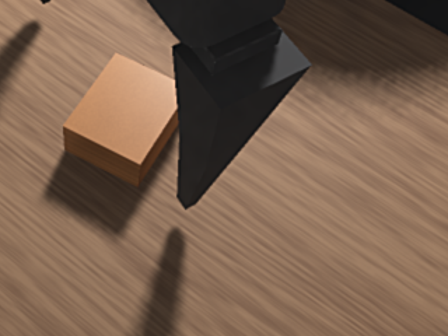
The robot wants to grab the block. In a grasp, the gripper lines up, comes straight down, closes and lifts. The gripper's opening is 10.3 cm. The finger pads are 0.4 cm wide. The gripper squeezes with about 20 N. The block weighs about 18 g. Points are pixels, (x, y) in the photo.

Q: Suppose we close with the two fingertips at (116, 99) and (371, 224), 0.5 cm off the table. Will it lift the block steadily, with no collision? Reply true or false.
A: false
